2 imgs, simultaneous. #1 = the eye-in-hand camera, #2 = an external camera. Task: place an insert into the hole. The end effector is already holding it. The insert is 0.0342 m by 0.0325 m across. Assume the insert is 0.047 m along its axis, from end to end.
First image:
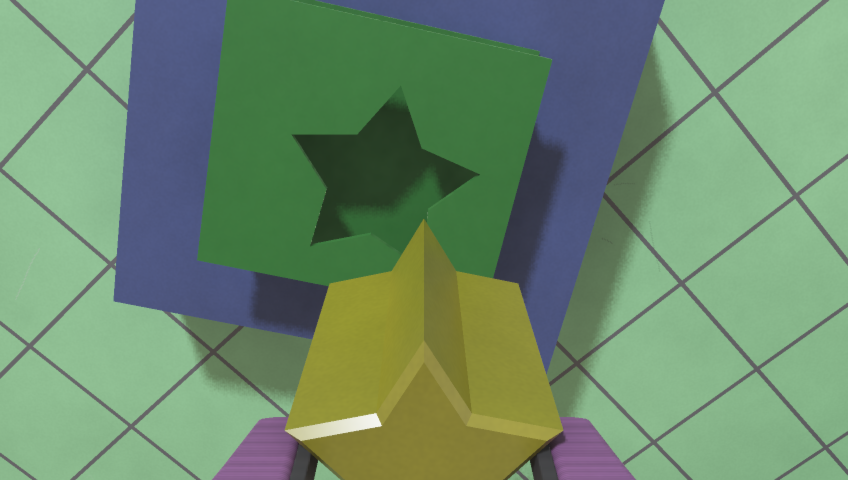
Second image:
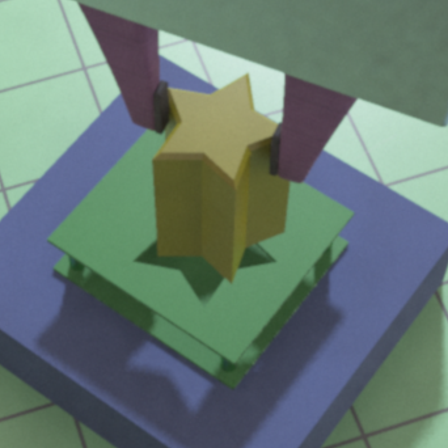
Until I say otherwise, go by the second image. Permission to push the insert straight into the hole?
Not yet. Roll the insert 12 deg clockwise, as seen from its back end. Move the insert 3.4 mm left and 16.7 mm farther from the camera. Then push it straight in.
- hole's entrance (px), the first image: (380, 184)
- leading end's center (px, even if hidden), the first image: (423, 308)
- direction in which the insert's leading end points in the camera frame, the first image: [0.00, -0.35, 0.94]
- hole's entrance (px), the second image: (204, 241)
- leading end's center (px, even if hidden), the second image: (216, 228)
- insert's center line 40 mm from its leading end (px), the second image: (218, 142)
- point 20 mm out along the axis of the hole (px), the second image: (204, 205)
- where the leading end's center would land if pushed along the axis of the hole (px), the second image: (215, 290)
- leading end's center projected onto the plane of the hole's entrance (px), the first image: (423, 242)
